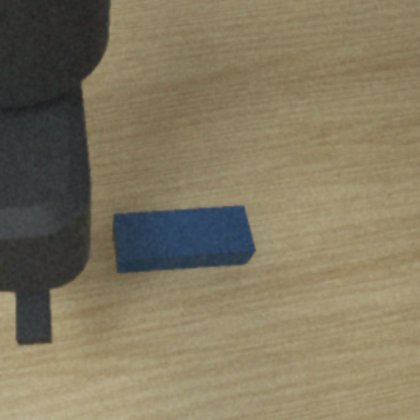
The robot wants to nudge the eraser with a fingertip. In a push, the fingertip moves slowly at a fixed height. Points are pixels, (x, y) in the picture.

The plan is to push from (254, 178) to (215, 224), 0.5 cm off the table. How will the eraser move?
It slides, and turns clockwise by about 30° (seen from above).
